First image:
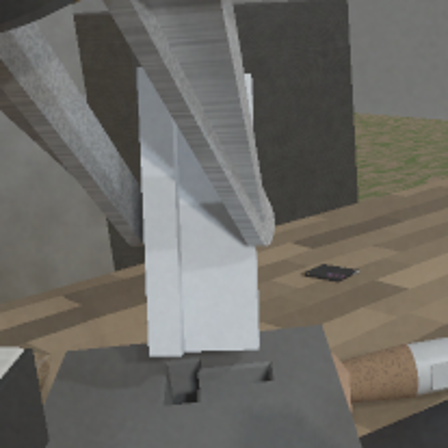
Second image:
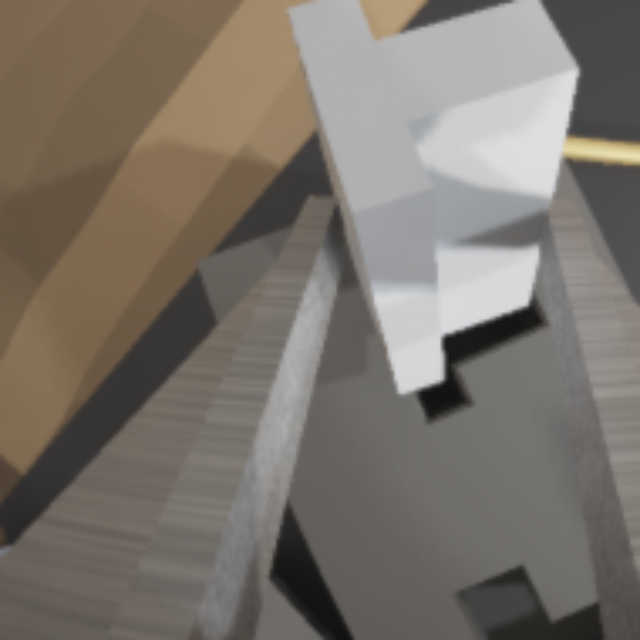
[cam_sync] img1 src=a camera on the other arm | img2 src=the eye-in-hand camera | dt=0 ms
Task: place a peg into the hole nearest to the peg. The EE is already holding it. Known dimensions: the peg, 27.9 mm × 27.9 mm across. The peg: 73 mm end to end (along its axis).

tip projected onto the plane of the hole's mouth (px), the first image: (211, 370)

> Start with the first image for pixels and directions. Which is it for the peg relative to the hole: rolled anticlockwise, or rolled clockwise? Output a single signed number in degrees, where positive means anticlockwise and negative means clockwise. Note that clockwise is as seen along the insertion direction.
-3.5
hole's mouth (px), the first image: (217, 376)

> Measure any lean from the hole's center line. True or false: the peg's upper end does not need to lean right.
true

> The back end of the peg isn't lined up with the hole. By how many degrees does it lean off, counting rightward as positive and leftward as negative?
+5.0°

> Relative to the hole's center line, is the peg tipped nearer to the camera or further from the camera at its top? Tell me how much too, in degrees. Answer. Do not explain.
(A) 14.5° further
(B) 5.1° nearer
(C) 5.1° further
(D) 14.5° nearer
A

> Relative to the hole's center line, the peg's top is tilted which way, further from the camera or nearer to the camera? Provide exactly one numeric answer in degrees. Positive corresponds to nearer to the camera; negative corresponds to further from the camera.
-14.5
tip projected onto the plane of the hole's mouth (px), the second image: (446, 306)
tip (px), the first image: (208, 348)
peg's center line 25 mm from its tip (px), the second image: (445, 249)
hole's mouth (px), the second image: (465, 325)
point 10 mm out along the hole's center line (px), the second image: (467, 322)
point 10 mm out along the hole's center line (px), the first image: (213, 343)

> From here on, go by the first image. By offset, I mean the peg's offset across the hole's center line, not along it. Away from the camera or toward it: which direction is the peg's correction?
Toward the camera.

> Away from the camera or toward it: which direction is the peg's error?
Away from the camera.
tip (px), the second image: (446, 303)
